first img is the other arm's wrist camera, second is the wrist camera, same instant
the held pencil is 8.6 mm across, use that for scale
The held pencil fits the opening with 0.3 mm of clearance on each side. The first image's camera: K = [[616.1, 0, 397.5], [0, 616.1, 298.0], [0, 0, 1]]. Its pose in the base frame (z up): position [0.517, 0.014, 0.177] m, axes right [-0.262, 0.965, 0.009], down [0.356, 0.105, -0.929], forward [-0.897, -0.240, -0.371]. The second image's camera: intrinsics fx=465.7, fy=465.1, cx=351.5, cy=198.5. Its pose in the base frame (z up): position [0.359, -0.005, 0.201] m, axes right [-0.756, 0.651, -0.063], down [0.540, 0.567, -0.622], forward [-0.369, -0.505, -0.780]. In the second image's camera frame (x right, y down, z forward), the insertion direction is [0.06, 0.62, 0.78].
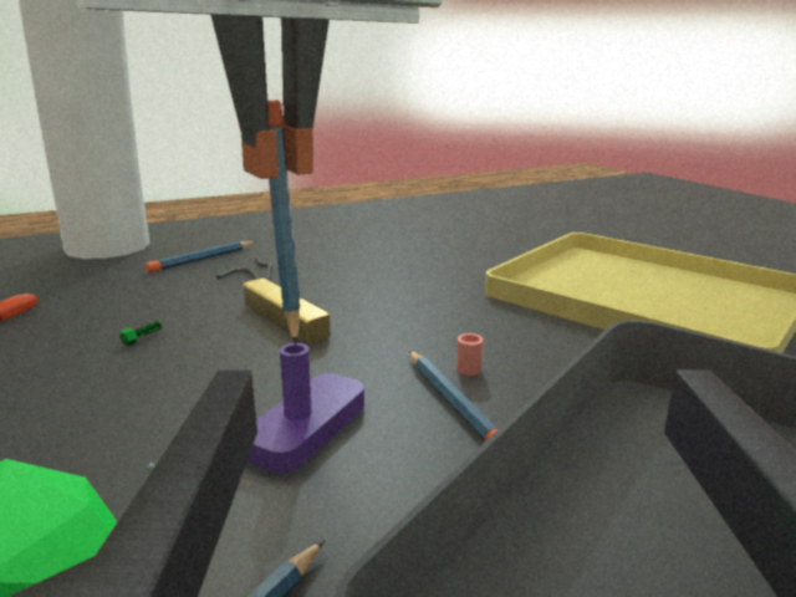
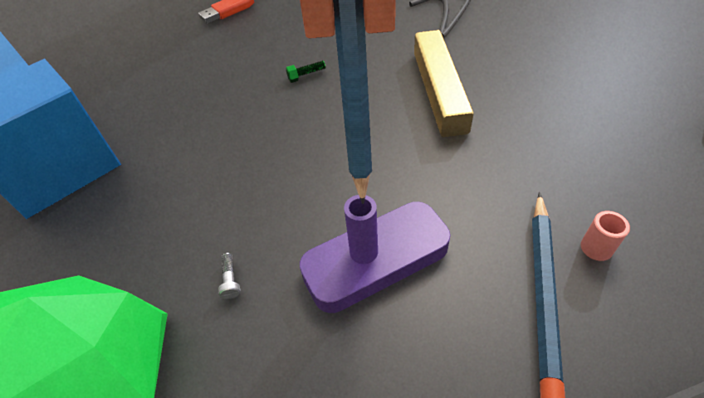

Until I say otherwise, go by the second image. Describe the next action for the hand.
Swing the held pencil's rear end 5° to the near side, pivoting on its bottom. Shift the held pencil 1.2 mm left and 0.7 mm to the near side. Then guide it straight in.
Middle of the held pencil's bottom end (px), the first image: (295,344)
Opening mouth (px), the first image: (294,349)
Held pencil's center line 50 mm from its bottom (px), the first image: (284,235)
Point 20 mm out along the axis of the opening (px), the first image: (291,308)
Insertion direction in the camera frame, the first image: [-0.01, 0.93, 0.37]
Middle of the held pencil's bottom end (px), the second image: (362,203)
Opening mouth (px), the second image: (360,207)
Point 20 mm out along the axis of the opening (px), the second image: (357,174)
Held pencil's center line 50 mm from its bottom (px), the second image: (355,96)
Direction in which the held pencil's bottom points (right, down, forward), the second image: [0.07, 0.69, 0.72]
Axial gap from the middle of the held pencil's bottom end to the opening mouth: 1.6 mm
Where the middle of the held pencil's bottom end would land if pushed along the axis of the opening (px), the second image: (363,205)
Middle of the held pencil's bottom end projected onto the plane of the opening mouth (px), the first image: (295,348)
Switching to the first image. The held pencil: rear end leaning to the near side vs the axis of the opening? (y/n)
No
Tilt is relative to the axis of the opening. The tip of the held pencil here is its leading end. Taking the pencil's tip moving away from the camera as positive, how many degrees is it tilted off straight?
-5°
